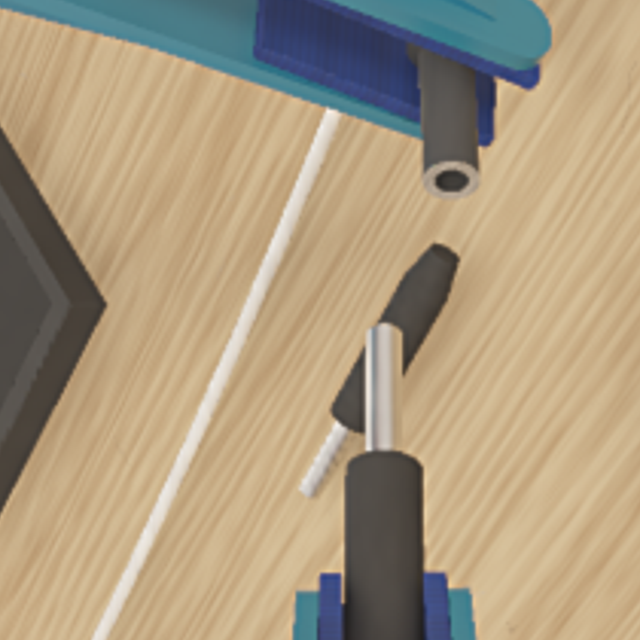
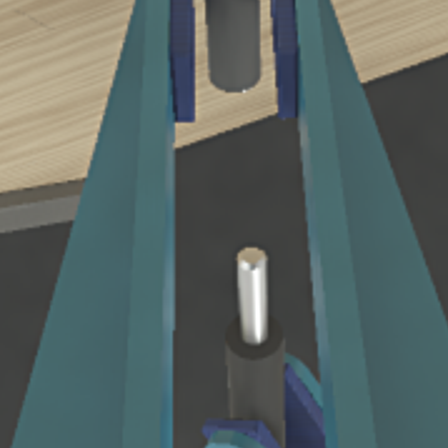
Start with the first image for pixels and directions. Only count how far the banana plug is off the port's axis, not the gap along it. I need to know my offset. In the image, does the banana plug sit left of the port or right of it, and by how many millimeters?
Left of it, 8.4 mm

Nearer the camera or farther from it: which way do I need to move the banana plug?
Farther from it.

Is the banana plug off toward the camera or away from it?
toward
